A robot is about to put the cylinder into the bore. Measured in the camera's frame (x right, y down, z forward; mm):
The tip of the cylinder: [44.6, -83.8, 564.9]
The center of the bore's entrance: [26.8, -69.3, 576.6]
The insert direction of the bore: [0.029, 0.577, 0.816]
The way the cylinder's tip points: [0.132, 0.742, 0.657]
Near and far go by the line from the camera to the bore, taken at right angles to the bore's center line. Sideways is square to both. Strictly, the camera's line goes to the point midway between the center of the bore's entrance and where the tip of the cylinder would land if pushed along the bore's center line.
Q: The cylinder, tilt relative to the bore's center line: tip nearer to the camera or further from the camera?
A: nearer
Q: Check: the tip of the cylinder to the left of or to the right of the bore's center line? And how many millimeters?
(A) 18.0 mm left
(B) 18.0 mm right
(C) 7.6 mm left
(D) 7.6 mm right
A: B
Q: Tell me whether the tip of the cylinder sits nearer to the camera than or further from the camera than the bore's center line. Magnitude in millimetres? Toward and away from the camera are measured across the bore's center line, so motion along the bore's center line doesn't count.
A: further, 6.2 mm
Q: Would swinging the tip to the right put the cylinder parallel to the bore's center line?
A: no
